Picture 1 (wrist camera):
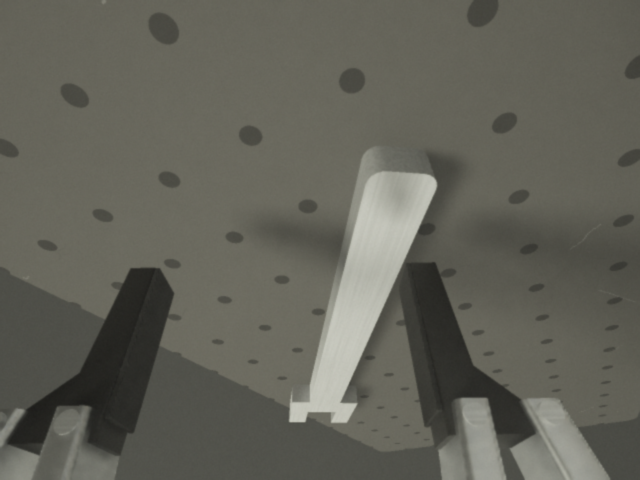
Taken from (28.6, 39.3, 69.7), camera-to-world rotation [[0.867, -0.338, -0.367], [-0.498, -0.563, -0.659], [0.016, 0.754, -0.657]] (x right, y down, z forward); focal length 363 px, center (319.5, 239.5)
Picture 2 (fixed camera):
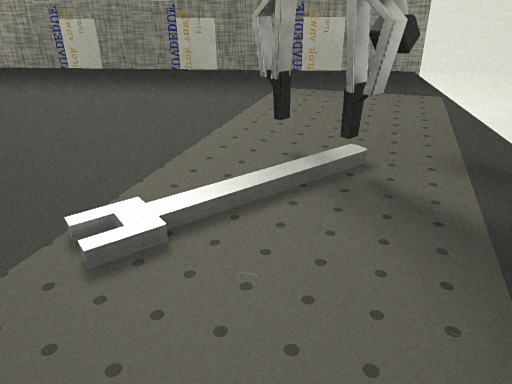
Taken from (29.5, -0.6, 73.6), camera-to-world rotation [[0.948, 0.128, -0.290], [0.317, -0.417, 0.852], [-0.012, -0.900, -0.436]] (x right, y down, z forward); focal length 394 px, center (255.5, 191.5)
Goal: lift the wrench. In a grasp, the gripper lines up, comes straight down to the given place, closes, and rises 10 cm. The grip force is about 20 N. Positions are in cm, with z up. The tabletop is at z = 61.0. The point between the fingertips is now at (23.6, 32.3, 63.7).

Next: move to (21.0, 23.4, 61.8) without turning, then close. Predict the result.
It's held firmly, and lifts cleanly.

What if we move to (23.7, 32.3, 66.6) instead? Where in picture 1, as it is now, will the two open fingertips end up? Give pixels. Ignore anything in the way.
(139, 381) and (426, 376)
